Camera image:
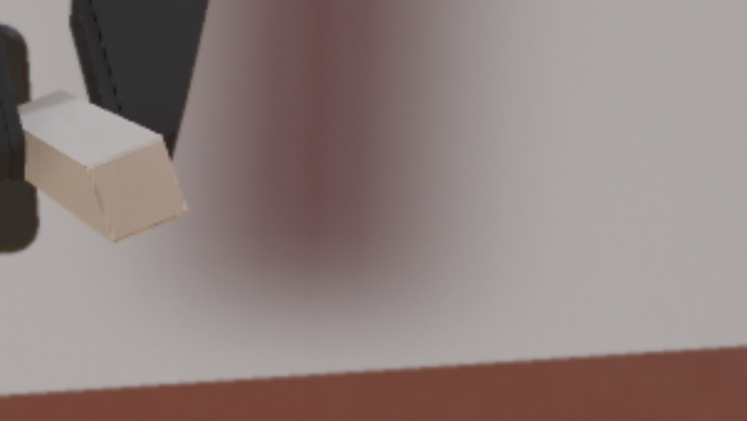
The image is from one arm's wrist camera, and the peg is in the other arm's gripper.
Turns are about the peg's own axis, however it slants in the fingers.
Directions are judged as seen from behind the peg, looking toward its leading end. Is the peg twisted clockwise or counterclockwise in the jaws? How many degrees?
17° clockwise
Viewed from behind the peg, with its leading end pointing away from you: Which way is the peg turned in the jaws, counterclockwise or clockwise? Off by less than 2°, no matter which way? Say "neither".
clockwise
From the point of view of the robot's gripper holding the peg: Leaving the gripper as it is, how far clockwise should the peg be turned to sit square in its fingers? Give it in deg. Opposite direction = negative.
-17
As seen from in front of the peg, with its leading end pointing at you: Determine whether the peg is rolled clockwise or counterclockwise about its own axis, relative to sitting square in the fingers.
counterclockwise
